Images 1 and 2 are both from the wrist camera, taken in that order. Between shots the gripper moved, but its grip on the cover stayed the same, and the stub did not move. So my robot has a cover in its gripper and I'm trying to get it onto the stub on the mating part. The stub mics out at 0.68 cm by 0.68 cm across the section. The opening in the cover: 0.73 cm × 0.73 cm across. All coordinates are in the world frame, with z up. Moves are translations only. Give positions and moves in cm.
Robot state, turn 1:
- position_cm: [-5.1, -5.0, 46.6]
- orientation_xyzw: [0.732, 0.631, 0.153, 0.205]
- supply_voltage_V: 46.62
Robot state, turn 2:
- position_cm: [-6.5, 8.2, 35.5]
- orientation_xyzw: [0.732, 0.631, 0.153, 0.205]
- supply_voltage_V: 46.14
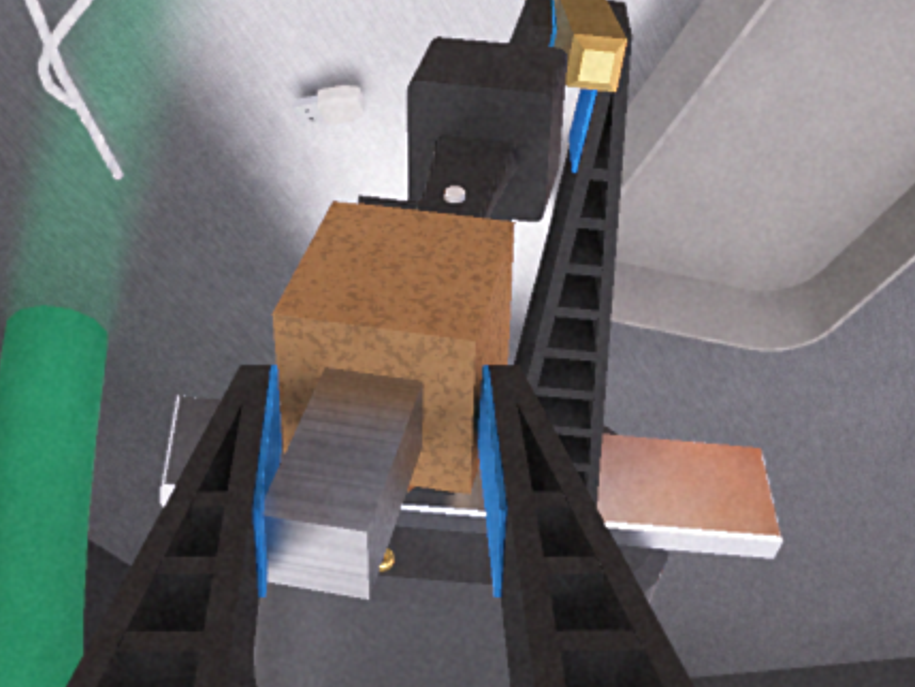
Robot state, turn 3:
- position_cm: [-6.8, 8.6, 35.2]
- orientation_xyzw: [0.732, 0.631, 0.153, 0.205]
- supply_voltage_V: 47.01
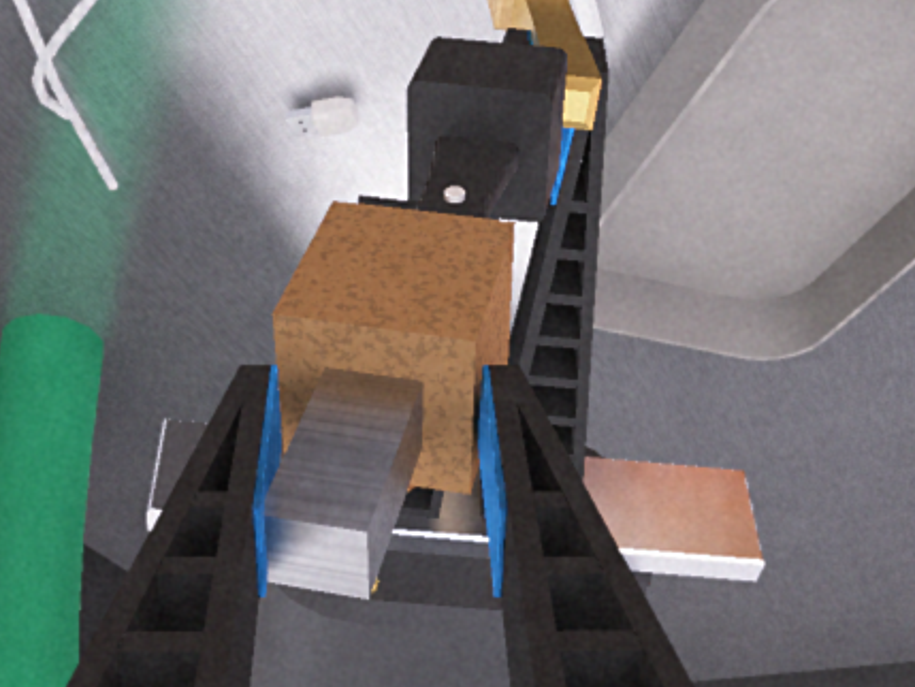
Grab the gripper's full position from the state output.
[-6.8, 8.6, 35.2]
